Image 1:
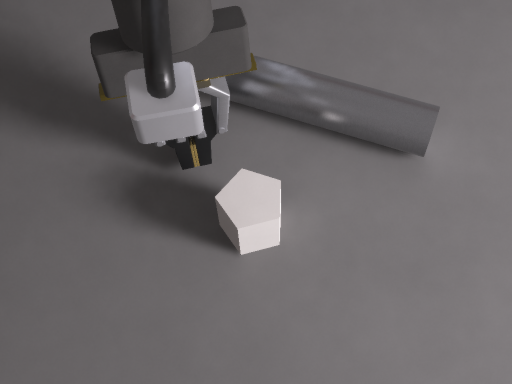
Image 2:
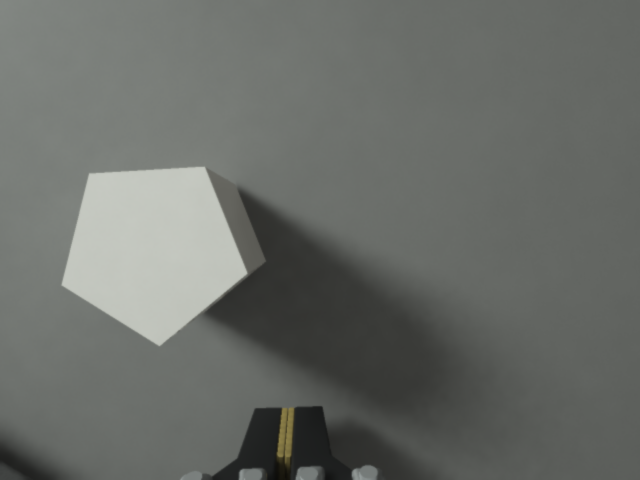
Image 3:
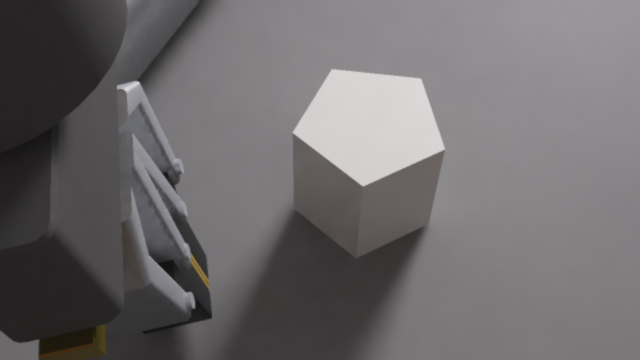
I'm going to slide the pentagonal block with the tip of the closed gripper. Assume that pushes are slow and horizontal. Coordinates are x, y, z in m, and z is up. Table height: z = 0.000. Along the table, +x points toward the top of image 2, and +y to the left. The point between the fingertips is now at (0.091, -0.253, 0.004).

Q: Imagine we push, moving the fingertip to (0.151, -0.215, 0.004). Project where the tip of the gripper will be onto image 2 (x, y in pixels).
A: (173, 255)

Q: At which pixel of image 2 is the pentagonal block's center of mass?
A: (178, 246)

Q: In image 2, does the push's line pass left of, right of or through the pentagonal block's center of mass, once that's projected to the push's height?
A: Left of it

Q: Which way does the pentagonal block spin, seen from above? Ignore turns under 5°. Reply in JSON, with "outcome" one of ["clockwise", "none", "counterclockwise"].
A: {"outcome": "clockwise"}
